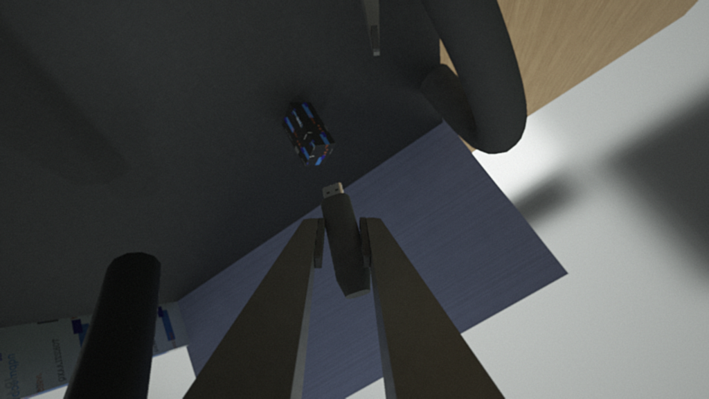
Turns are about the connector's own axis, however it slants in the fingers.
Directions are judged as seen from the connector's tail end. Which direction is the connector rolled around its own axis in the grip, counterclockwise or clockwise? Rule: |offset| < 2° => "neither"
counterclockwise
